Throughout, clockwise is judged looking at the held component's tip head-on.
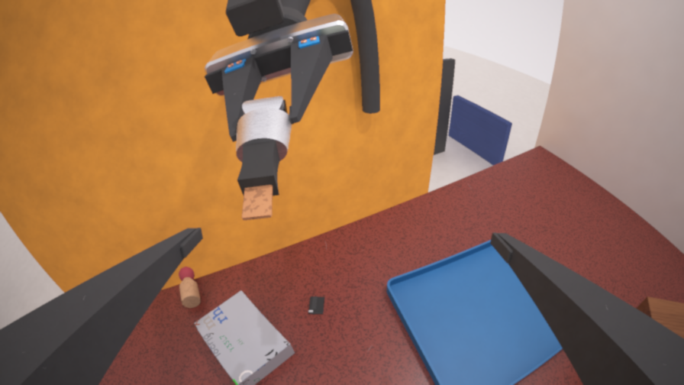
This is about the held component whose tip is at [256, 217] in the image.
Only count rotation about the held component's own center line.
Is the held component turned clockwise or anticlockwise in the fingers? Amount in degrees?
Clockwise, 10 deg
